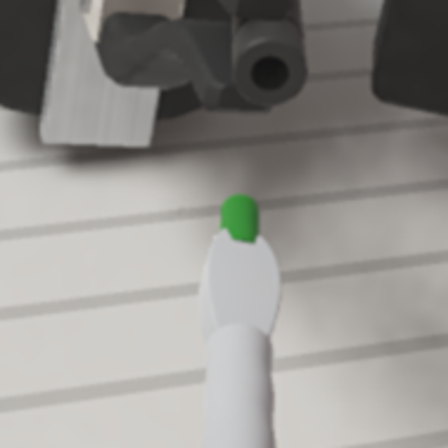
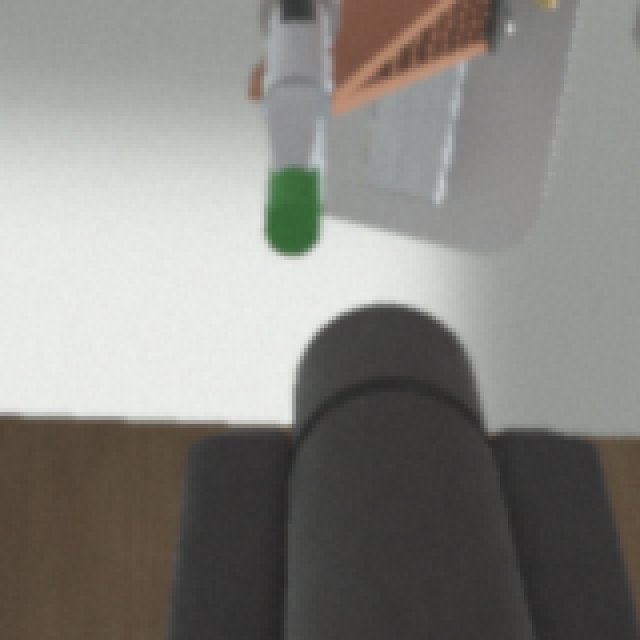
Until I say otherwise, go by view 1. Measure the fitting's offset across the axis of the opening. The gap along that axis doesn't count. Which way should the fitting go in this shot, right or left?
It should go right.

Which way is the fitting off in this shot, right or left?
It's off to the left.

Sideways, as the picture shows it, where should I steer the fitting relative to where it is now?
Further right

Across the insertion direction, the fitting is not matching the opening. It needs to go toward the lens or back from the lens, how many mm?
Toward the lens, 4.6 mm.

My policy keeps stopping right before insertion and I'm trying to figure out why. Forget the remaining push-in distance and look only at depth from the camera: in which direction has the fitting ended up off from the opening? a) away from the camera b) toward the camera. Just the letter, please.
a
